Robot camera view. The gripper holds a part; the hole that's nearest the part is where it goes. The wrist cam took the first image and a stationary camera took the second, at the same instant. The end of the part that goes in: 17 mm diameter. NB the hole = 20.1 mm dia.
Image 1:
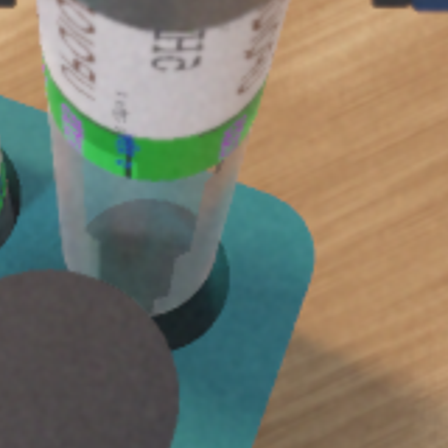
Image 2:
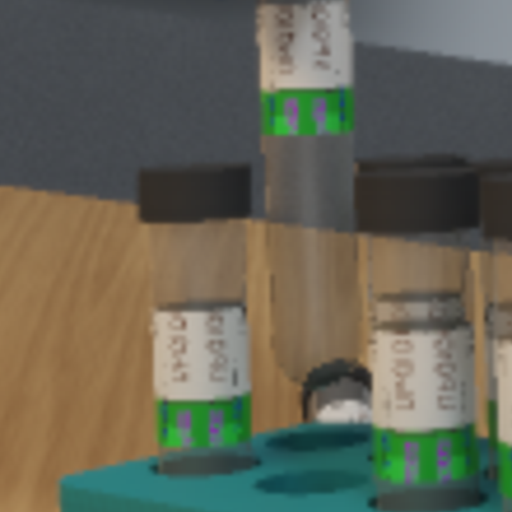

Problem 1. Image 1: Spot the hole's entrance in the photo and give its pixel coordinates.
(149, 275)
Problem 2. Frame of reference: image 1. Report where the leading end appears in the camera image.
(137, 261)
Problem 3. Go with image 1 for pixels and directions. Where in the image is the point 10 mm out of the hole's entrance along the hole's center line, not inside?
(152, 250)
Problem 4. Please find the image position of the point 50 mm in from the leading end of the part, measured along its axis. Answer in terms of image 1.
(155, 69)
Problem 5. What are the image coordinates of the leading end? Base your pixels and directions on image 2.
(318, 386)
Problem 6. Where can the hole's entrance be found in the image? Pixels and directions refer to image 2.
(317, 440)
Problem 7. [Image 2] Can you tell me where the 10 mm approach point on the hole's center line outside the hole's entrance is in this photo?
(315, 388)
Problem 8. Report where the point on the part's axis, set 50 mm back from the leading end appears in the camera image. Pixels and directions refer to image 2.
(308, 122)
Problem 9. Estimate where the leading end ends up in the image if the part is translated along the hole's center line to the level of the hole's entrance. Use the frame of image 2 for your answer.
(320, 442)
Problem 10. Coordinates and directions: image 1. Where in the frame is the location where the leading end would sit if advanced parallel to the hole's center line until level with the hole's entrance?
(135, 286)
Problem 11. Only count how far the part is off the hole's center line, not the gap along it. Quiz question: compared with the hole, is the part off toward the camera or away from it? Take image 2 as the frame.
Toward it
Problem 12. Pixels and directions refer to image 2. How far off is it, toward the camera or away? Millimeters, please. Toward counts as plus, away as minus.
+2 mm
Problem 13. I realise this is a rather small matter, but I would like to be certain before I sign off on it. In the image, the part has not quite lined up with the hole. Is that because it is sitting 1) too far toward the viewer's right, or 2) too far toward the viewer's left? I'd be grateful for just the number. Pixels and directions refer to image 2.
1
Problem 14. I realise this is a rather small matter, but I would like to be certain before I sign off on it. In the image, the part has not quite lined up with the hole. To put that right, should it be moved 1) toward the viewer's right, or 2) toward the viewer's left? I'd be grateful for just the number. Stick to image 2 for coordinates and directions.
2
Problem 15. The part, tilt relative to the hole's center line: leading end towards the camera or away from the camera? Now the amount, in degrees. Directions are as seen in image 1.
0.0°
